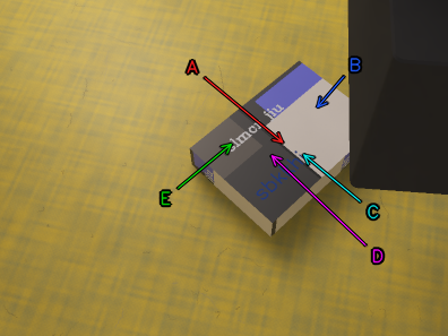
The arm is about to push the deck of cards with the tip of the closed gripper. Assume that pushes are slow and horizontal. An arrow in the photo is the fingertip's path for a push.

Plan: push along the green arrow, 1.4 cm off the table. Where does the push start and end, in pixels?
From [178, 188] to [231, 144]

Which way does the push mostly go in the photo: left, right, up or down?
right

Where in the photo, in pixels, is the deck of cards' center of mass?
[285, 143]

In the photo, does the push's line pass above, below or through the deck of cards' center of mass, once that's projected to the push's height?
Above it

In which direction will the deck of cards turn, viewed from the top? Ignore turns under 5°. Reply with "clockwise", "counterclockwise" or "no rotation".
clockwise
